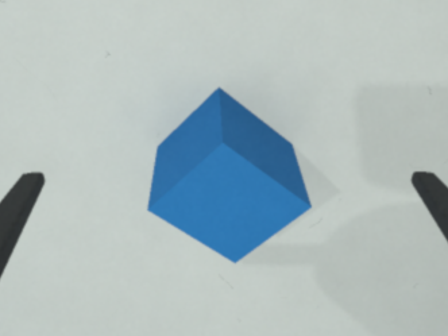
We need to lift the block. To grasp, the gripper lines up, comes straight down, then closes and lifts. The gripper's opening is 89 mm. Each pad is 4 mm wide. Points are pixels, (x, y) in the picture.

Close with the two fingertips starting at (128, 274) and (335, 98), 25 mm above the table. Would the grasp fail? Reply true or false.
false
